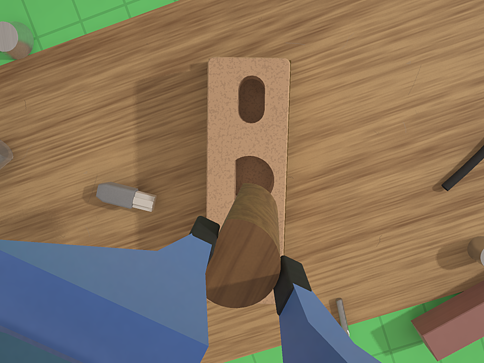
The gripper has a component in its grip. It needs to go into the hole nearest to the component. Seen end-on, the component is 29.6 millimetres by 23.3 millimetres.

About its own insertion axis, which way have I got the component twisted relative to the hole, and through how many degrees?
Clockwise, through 24.7 degrees.
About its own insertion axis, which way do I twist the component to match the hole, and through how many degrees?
Counterclockwise, through 24.7 degrees.
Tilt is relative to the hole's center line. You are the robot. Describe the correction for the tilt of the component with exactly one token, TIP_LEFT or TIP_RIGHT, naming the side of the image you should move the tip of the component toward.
TIP_LEFT
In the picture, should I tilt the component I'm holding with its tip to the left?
Yes
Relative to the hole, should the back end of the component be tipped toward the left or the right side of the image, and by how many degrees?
Toward the right side, 2.0 degrees
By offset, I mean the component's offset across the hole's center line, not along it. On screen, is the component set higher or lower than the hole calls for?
lower
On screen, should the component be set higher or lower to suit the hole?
higher
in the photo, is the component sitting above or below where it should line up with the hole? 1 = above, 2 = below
2
